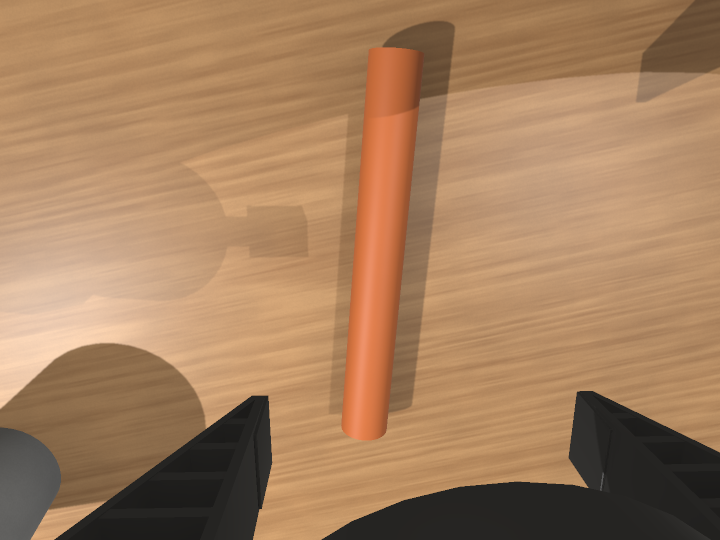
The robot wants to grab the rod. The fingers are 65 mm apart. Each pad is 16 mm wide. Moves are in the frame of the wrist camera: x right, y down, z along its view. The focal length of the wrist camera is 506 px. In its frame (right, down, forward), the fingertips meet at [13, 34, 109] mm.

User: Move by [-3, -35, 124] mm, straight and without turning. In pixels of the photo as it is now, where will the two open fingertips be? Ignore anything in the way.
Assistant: [312, 268] and [453, 266]

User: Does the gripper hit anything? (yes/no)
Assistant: no

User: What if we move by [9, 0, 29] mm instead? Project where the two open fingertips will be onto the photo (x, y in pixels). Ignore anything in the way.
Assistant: [321, 395] and [559, 392]

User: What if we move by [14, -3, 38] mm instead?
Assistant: [341, 376] and [564, 373]

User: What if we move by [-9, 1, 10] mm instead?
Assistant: [241, 418] and [518, 414]

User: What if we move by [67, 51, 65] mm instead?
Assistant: [500, 517] and [687, 514]
